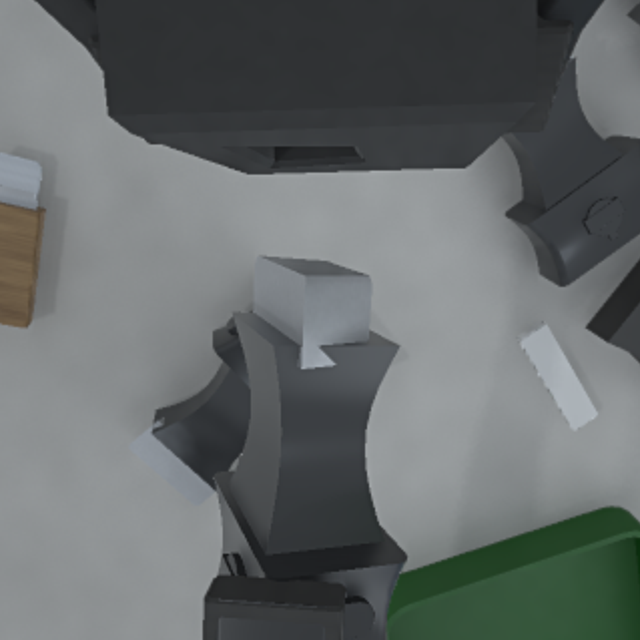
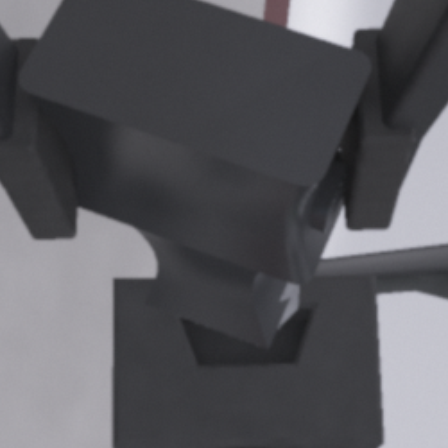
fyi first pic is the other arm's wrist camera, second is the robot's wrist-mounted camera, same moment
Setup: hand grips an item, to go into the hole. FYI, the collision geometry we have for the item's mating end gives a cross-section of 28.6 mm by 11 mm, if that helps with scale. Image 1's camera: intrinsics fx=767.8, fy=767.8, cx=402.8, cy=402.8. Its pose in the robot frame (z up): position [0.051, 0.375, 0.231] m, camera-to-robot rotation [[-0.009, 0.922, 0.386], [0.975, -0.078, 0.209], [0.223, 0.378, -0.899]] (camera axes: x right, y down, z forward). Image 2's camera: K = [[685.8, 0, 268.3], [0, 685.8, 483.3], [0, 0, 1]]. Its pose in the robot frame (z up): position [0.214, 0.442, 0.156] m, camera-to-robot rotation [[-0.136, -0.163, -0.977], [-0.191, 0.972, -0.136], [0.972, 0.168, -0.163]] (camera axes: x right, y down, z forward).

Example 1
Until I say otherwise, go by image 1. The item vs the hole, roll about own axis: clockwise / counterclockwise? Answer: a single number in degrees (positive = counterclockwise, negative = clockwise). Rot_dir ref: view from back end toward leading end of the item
-23.6
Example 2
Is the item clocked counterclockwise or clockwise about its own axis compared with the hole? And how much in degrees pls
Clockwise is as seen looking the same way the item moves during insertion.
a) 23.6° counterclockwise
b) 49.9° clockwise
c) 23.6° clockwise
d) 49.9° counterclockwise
c
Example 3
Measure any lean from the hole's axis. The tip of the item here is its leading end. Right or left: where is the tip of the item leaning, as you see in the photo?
right
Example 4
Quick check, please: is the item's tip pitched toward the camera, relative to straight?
Yes
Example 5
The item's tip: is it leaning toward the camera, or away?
toward
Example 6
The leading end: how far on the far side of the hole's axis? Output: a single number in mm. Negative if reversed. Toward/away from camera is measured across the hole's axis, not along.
4.1
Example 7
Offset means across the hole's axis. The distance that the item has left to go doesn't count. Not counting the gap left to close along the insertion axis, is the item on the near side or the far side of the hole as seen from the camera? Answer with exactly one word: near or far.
far
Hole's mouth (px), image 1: x=305, y=157
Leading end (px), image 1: x=313, y=266
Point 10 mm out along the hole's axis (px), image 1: x=309, y=230
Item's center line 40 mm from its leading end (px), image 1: x=301, y=514
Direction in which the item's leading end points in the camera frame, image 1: [0.08, -0.96, -0.26]
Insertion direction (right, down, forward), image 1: [-0.03, -0.97, -0.22]
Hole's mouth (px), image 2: x=245, y=335
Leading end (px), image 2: x=226, y=310
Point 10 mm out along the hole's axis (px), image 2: x=245, y=319
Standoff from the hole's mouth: 15.2 mm
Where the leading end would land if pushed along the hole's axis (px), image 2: x=228, y=334
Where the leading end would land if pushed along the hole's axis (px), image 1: x=307, y=159
